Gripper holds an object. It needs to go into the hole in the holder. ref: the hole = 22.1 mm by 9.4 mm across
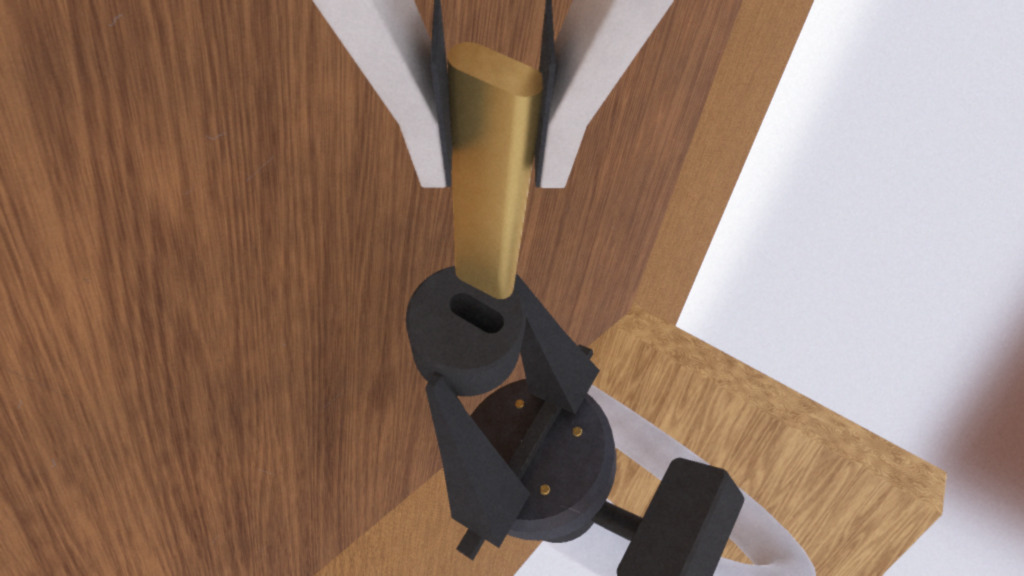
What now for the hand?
Roll the object 3° clockwise, as seen from its back end. Shift the object 0.0022 m to the left and 0.0049 m toward the viewer. Then guide it straight in.
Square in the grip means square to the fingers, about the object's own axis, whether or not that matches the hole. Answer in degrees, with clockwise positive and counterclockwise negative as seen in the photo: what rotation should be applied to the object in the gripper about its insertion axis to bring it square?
-30°
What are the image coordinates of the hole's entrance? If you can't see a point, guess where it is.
(476, 312)
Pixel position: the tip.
(484, 279)
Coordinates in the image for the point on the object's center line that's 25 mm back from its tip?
(486, 239)
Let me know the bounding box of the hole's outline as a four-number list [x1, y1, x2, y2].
[449, 293, 503, 333]
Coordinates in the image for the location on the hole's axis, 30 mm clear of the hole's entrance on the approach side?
(477, 272)
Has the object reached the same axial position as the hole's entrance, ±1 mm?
No
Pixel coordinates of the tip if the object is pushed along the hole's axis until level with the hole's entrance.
(483, 301)
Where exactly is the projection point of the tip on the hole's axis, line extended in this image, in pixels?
(477, 291)
